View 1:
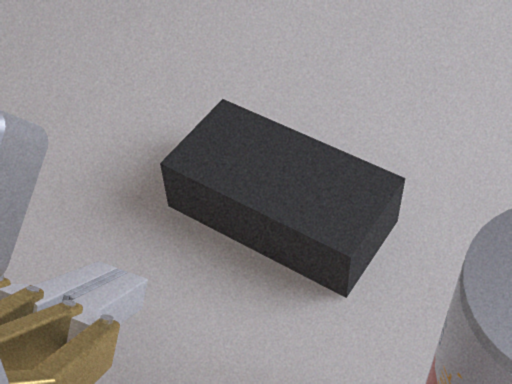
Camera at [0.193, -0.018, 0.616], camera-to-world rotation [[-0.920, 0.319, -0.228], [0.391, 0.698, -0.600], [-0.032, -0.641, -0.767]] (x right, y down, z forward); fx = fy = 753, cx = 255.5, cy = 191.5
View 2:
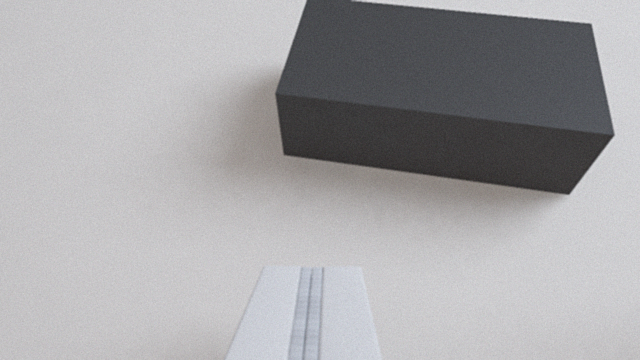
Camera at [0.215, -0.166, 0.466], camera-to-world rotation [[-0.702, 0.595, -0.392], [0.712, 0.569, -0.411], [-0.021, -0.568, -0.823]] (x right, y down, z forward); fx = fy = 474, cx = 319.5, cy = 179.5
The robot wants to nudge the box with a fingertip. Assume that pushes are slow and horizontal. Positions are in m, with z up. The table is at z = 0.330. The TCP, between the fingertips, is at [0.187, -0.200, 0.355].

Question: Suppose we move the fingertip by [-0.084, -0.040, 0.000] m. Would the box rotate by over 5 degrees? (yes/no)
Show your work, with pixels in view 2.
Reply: The push goes from [312, 291] to [401, 49].
In view 2, it goes mostly up.
The center of mass is at [432, 91]. Projected to the push's height, it's at [437, 71].
The push's line passes left of the center of mass.
Pushing up, left of the center of mass, turns it clockwise.
Answer: yes

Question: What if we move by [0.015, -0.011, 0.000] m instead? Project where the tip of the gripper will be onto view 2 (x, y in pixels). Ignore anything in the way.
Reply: [235, 305]

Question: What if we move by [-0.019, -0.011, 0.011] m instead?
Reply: [334, 195]

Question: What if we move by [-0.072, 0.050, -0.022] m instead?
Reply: [600, 264]
